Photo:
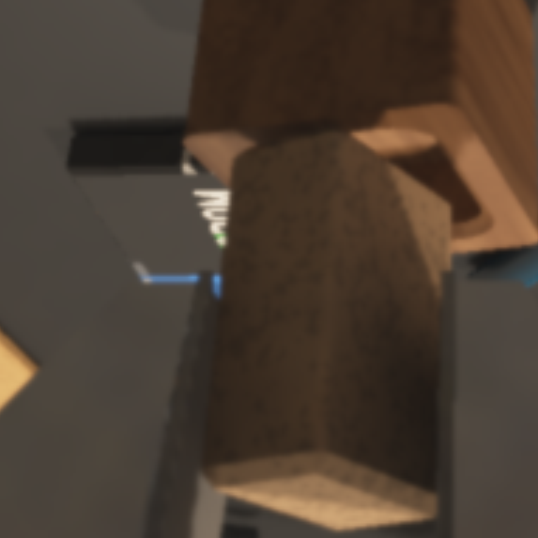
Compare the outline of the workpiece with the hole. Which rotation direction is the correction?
Clockwise

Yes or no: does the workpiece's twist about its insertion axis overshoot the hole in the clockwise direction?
No

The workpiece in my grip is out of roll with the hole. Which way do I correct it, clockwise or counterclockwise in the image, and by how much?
Clockwise, by 14°.

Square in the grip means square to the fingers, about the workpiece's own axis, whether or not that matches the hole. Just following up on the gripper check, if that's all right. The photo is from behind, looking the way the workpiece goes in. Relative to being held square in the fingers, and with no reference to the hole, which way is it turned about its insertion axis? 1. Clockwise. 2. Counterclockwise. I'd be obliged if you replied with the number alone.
2

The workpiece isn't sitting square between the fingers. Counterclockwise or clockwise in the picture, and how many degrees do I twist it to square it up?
Clockwise, 30°

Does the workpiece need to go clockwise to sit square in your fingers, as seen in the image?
Yes

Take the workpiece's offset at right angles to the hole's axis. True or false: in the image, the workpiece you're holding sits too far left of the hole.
True

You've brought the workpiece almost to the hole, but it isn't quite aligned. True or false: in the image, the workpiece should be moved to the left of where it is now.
False

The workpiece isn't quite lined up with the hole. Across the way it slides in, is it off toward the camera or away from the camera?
toward

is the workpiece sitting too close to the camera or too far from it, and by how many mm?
too close to the camera, 5.4 mm
